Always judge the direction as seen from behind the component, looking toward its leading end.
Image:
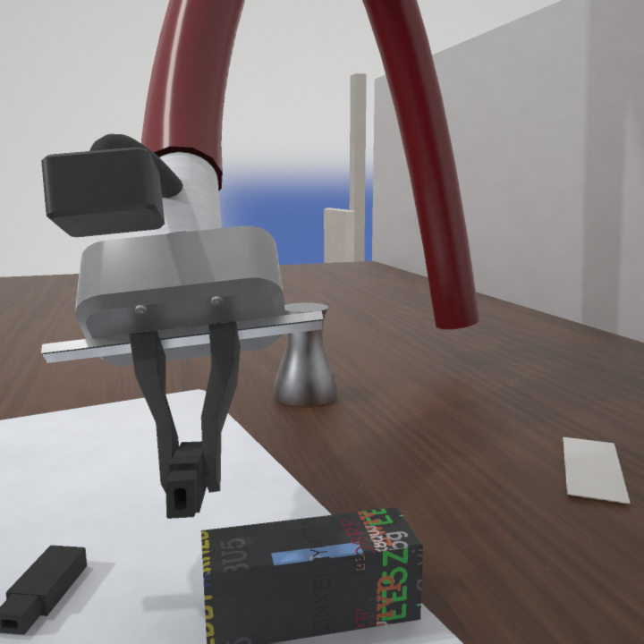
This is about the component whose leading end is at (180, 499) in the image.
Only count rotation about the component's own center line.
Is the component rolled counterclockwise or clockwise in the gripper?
Counterclockwise

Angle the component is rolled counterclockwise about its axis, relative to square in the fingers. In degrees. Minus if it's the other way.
5
